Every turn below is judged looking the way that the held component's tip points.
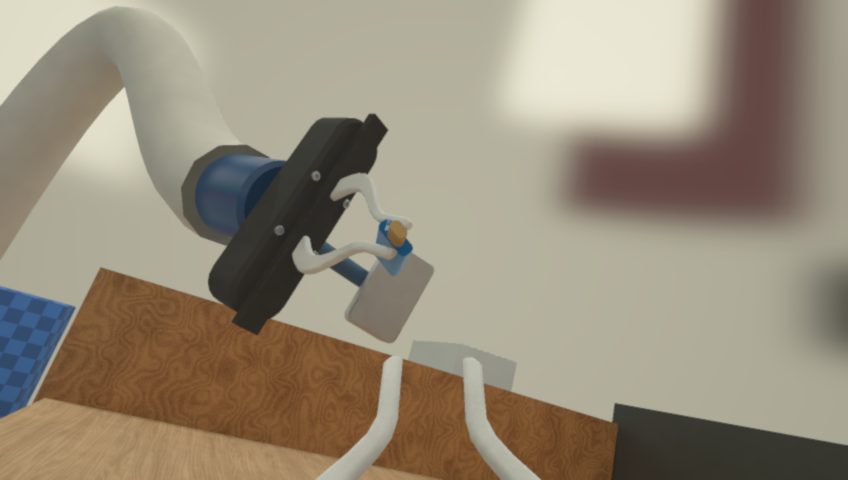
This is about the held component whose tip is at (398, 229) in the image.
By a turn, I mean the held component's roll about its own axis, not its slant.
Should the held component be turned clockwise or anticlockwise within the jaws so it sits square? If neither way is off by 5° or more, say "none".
clockwise
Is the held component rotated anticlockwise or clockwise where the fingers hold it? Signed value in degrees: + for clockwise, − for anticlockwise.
-22
